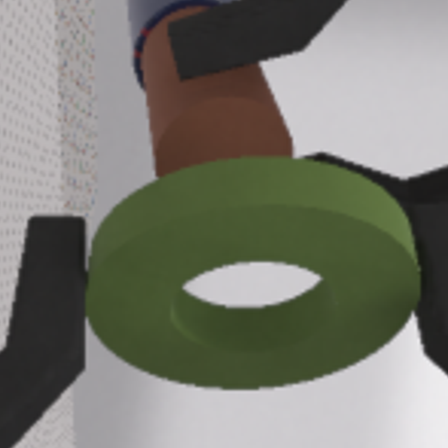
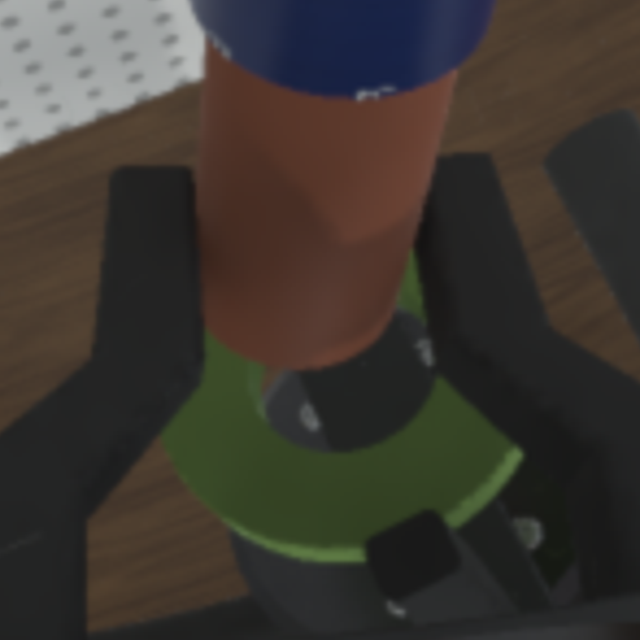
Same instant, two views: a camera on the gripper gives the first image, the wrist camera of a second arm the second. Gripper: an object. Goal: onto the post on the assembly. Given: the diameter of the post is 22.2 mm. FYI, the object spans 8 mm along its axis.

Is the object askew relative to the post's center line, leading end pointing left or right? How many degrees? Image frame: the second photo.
Left, 14 degrees
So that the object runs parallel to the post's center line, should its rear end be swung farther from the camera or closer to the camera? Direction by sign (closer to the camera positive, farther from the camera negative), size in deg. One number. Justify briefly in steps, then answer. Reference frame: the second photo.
Leading end at [342, 361]
10 mm back along its center line: [355, 386]
If it were straight, that would be at [332, 401]
The difference has a component of 16.4 px farther from the camera
At about 6.85 px/mm, that's 16.4 / 6.85 = 2.4 mm
Its rear end leans asin(2.4 / 10) = 14° that way, so its leading end points closer to the camera
Answer: 14
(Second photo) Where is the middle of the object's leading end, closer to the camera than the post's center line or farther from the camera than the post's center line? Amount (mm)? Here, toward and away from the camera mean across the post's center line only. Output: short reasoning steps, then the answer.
The second photo: leading end at [342, 361], post at [294, 280]
The first photo: leading end at [251, 263], post at [224, 160]
Let g be the gap along the axis, d the offset away from the second photo's camera, and s the offset to the right in the second photo
s ≈ 7.2 mm
In the second photo it looks 8.9 mm out along the axis: 0.56 g - 0.83 d + 0.04 s = 8.9
In the first photo it looks -0.2 mm across the axis (right is positive): -0.96 d + 0.27 s = -0.2
Solving: g = 18.7 mm, d = 2.2 mm
Answer: Farther, 2.2 mm
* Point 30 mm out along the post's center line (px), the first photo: [253, 266]
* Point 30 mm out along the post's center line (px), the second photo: [270, 411]
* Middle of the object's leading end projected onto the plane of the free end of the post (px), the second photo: [364, 275]
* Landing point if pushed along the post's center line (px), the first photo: [234, 199]
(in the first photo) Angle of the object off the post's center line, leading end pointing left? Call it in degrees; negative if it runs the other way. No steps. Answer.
-10
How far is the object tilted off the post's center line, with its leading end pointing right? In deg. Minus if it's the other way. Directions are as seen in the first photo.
10
